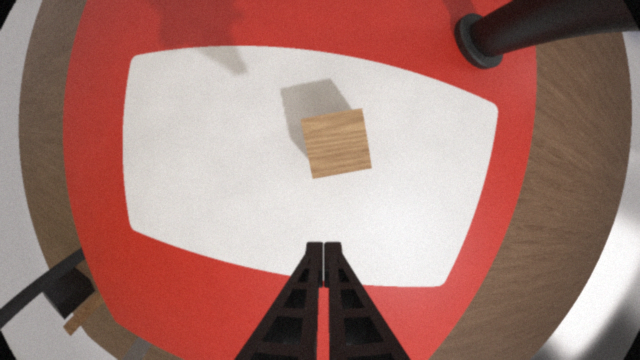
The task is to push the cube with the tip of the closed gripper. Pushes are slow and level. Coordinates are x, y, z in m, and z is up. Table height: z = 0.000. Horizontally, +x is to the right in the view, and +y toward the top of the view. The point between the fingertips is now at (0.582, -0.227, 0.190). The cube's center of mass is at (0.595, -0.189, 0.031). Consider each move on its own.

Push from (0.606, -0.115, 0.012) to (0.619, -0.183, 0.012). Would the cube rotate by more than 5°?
Yes

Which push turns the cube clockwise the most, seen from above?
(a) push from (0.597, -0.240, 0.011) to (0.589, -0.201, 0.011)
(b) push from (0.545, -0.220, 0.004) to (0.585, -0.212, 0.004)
(a)

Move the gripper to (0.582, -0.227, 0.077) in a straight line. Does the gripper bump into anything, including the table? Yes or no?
No

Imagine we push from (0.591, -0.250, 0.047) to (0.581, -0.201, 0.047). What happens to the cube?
It slides, and turns clockwise by about 20° (seen from above).

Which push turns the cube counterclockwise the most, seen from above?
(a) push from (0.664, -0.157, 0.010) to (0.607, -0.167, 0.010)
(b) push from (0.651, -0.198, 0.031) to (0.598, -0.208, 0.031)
(a)

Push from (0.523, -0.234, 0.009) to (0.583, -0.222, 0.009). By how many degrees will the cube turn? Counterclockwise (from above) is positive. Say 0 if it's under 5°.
27

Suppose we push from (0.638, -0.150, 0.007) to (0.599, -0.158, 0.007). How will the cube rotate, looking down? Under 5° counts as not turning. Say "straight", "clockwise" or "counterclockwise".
counterclockwise

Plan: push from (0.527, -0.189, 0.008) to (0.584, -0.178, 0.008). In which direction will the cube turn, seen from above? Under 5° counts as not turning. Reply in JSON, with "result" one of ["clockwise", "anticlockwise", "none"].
{"result": "clockwise"}

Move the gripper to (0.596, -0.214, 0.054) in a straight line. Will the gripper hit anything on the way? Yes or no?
Yes
